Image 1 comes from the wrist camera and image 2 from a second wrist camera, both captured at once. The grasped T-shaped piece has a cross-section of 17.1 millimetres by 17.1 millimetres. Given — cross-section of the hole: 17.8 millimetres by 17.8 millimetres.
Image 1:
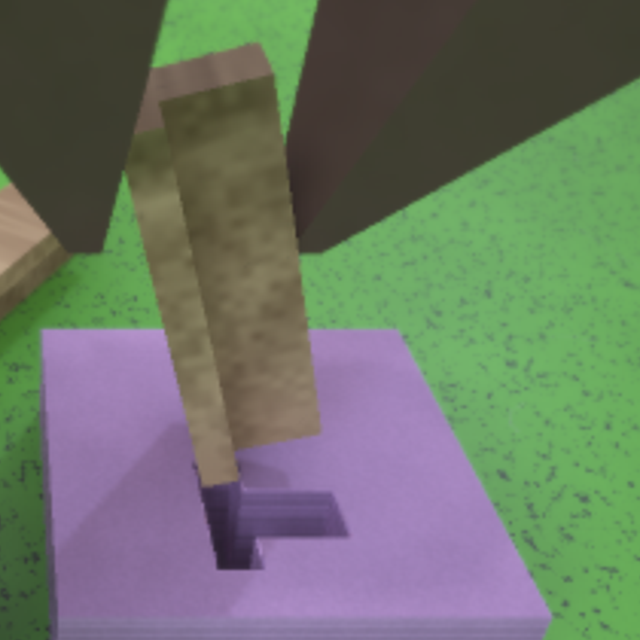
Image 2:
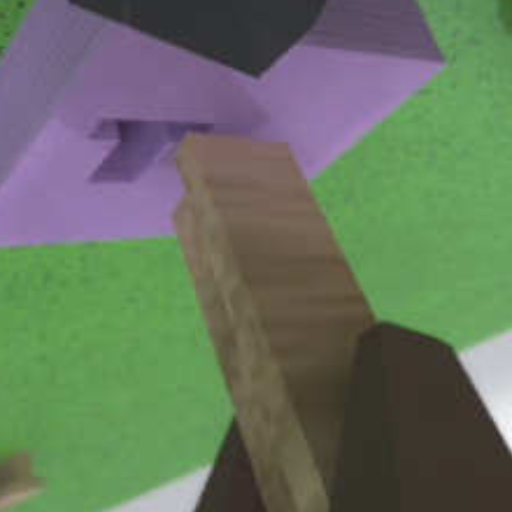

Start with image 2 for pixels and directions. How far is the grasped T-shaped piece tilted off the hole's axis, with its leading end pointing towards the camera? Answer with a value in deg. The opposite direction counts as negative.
-15.8
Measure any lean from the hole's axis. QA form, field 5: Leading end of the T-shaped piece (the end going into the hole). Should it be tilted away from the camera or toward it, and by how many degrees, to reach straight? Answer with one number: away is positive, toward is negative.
-15.8°
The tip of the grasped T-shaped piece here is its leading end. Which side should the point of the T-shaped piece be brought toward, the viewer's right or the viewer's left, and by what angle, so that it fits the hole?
The viewer's right, 4.4°
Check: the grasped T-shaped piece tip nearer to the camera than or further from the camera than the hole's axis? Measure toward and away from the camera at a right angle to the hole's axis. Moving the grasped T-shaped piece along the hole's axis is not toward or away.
Further
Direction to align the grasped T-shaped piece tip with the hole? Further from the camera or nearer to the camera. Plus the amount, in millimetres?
5.8 mm nearer
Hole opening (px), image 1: [273, 512]
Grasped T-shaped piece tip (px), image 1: [253, 426]
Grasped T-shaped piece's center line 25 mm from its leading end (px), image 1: [228, 296]
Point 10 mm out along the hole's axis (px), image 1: [284, 457]
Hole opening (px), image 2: [136, 154]
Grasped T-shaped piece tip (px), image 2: [214, 178]
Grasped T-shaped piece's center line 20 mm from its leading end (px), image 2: [258, 289]
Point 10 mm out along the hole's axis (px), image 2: [150, 218]
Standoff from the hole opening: 4.4 mm
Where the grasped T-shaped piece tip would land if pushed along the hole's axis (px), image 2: [207, 152]
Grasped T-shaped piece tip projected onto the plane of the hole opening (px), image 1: [249, 449]
